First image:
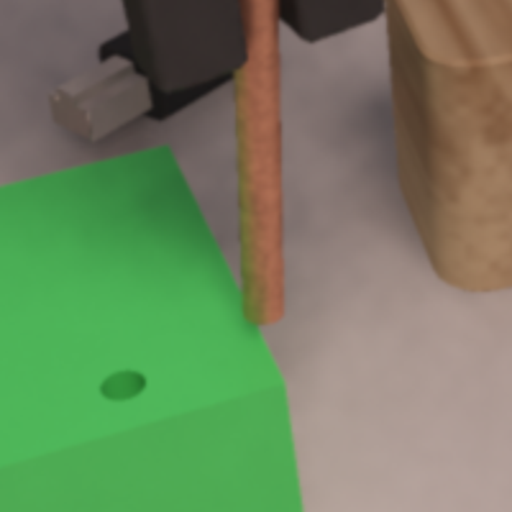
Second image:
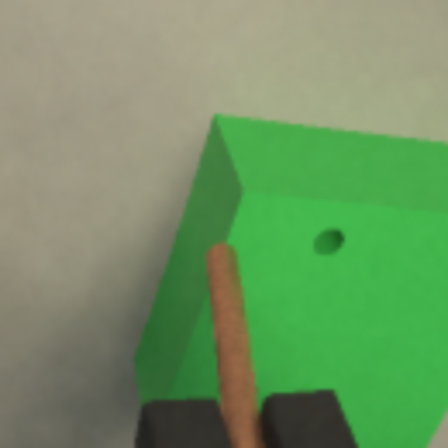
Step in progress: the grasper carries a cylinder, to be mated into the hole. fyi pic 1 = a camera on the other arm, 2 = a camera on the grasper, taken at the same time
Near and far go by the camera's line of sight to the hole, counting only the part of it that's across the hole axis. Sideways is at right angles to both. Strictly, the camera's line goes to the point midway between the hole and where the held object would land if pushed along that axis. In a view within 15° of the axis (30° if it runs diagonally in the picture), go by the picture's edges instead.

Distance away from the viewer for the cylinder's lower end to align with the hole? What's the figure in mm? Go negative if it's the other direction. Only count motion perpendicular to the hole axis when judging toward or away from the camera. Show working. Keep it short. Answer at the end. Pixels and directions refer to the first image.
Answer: The first image: tip at [263, 312], hole at [123, 385]
The second image: tip at [221, 256], hole at [328, 242]
Let g be the gap along the axis, d the offset away from the first image's camera, and s the offset to the right in the first image
s ≈ 19.4 mm
In the first image it looks 5.1 mm out along the axis: 0.77 g + 0.64 d - 0.04 s = 5.1
In the second image it looks -17.8 mm across the axis (right is positive): -0.73 d - 0.68 s = -17.8
Solving: g = 2.4 mm, d = 6.3 mm
Answer: -6.3
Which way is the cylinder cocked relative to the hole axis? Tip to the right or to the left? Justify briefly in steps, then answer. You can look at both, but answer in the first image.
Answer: Tip at [263, 312]
30 mm back along its center line: [258, 112]
If it were straight, that would be at [234, 119]
The difference has a component of 24.3 px to the right
At about 8.29 px/mm, that's 24.3 / 8.29 = 2.9 mm
Its tail end leans asin(2.9 / 30) = 6° that way, so its tip points to the left
Answer: left
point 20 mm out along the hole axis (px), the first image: [95, 260]
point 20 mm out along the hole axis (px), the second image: [359, 313]
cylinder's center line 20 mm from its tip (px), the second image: [231, 330]
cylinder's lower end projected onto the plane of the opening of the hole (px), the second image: [218, 248]
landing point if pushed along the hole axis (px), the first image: [265, 326]
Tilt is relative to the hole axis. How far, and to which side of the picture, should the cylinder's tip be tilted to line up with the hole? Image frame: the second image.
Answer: 5° to the left
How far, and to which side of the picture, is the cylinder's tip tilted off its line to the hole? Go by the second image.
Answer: 5° to the right
